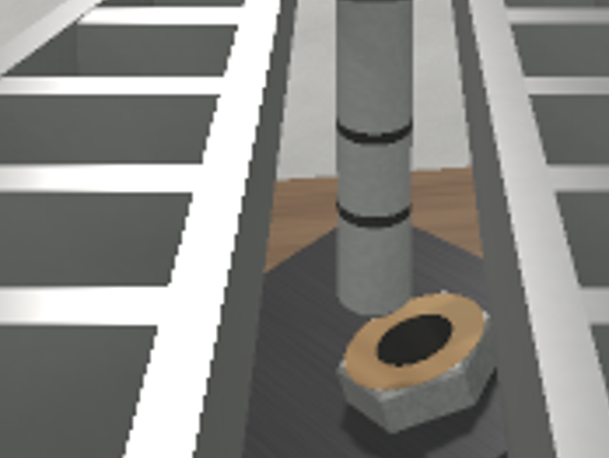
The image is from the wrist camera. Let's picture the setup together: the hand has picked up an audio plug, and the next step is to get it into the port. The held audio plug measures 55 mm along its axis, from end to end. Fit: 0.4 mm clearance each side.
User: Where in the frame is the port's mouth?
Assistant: [414, 339]
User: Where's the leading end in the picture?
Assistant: [374, 301]
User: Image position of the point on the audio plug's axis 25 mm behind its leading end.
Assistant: [374, 31]
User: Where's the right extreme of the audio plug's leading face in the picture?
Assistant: [399, 298]
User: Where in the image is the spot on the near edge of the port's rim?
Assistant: [422, 361]
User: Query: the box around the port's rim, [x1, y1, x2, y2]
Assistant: [376, 314, 452, 366]
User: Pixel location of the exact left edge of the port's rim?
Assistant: [376, 355]
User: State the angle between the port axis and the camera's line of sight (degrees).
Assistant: 59°
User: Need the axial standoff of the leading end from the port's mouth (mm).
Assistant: 5 mm
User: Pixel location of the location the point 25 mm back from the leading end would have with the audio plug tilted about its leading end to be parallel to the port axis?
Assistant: [282, 36]
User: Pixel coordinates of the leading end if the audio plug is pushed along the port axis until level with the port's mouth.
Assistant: [393, 356]
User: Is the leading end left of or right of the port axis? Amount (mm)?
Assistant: left, 2 mm
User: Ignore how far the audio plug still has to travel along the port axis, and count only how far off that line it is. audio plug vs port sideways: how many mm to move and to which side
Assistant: 2 mm, right
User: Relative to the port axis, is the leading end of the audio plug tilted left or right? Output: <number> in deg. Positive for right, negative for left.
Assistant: -17
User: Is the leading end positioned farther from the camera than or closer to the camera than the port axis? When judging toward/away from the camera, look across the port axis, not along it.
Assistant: closer
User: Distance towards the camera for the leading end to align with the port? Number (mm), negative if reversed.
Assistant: -1
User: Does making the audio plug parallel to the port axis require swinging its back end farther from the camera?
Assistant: yes
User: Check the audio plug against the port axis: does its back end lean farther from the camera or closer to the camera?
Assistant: closer
